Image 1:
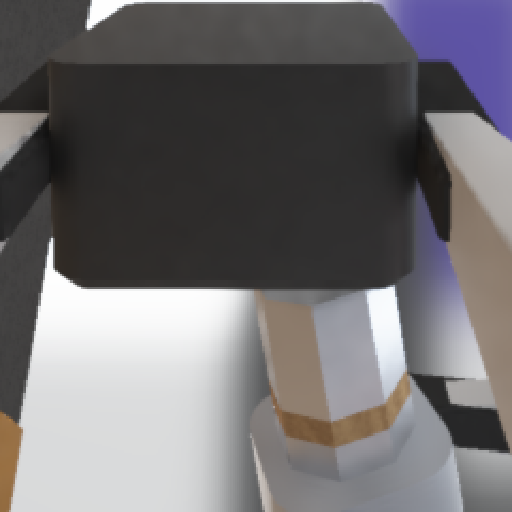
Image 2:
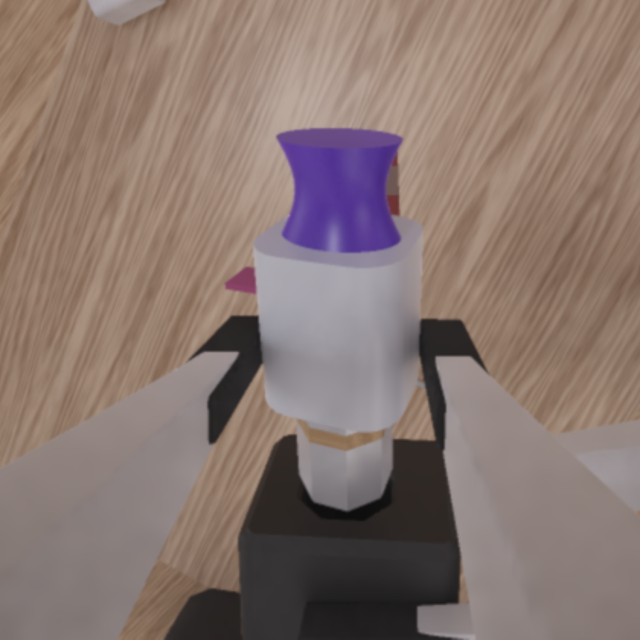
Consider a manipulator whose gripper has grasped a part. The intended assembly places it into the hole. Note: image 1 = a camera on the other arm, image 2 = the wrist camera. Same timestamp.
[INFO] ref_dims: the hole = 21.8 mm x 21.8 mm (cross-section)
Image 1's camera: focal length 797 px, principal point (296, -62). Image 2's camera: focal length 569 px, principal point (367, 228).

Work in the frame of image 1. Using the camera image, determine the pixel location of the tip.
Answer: (319, 269)
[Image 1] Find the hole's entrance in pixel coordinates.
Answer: (260, 208)
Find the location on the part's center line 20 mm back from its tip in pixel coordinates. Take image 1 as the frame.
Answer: (340, 396)
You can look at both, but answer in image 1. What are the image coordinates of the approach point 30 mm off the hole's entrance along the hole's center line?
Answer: (261, 401)
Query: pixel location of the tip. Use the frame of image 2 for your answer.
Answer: (346, 475)
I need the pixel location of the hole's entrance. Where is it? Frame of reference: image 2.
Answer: (347, 486)
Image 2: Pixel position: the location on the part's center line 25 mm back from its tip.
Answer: (344, 383)
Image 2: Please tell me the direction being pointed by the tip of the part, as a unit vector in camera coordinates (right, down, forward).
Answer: [0.00, 0.93, 0.36]
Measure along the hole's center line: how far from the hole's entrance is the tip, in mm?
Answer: 9.2 mm
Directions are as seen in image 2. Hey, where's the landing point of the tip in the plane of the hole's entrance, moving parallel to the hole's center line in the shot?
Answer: (346, 510)
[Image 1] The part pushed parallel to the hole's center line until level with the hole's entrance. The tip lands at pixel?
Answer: (319, 209)
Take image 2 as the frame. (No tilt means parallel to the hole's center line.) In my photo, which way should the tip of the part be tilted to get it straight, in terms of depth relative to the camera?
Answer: Toward the camera
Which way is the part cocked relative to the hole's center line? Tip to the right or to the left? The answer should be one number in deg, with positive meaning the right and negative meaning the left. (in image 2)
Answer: +0.9
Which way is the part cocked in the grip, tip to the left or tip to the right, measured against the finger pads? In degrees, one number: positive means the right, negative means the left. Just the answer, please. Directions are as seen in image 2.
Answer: +0.5
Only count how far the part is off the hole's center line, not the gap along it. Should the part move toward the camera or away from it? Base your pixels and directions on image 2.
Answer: away
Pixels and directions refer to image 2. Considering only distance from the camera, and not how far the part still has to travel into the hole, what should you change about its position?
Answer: Move it farther from the camera
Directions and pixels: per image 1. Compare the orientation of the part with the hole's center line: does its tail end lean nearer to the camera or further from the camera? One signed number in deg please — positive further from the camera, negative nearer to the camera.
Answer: -0.1
